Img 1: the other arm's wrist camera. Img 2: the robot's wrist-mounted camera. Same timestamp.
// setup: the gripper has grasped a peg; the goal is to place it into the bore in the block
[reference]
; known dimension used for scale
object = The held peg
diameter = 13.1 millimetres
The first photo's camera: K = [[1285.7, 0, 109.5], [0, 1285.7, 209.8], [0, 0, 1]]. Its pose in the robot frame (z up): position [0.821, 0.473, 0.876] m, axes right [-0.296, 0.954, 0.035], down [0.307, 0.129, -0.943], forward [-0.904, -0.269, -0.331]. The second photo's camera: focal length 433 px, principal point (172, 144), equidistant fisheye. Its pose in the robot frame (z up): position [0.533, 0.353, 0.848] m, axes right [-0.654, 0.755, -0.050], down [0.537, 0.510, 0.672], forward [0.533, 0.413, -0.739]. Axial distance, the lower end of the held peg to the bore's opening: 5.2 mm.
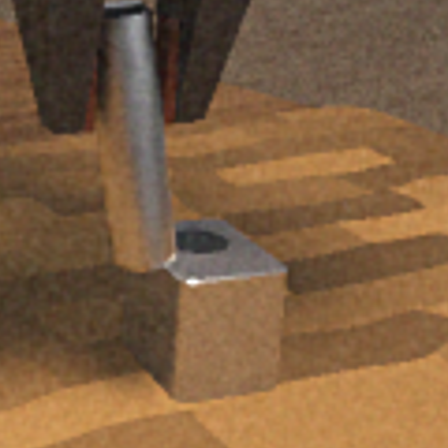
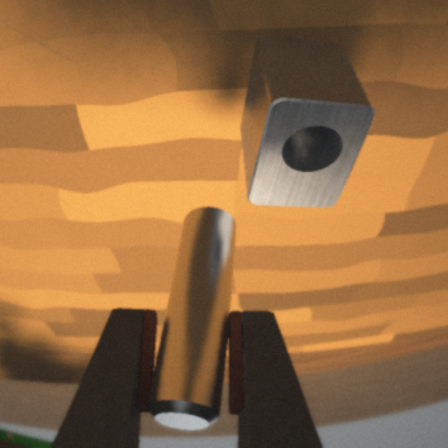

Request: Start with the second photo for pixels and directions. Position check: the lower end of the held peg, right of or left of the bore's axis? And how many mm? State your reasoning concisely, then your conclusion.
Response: Leading end at (210, 220), bore at (312, 150)
Gap along the axis ≈ 5.2 mm
Pushed straight in, it lands at (210, 204)
Its miss has a component of 108.7 px left
Scale that way ≈ 4.13 px/mm
Offset = 108.7 / 4.13 = 26.3 mm
So: 26.3 mm left
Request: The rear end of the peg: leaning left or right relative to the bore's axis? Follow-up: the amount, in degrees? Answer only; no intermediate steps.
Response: 4° left
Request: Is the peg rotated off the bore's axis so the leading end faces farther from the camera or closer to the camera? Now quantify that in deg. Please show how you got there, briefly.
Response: If it were straight, the peg would be seen about 52° from end-on
It's seen about 45° from end-on
Its rear end leans 52 - 45 = 7° closer to the camera, so its leading end points farther from the camera
So: 7° farther
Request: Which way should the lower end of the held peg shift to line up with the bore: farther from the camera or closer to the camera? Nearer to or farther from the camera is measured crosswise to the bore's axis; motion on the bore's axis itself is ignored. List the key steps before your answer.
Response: The second photo: leading end at (210, 220), bore at (312, 150)
The first photo: leading end at (144, 263), bore at (197, 241)
Let g be the gap along the axis, d the offset away from the second photo's camera, and s the offset to the right in the second photo
s ≈ -26.3 mm
In the second photo it looks 10.4 mm out along the axis: 0.71 g + 0.69 d + 0.13 s = 10.4
In the first photo it looks -5.0 mm out along the axis: 0.94 g - 0.26 d + 0.23 s = -5.0
Solving: g = 5.2 mm, d = 14.7 mm
So: closer
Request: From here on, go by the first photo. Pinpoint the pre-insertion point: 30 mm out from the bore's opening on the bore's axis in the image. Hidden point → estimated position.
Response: (205, 108)
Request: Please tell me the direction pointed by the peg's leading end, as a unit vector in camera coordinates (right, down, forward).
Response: [0.11, 0.96, 0.27]
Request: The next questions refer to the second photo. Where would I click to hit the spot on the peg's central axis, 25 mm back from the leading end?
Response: (199, 304)
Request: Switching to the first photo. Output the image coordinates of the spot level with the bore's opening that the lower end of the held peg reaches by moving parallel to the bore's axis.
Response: (143, 288)
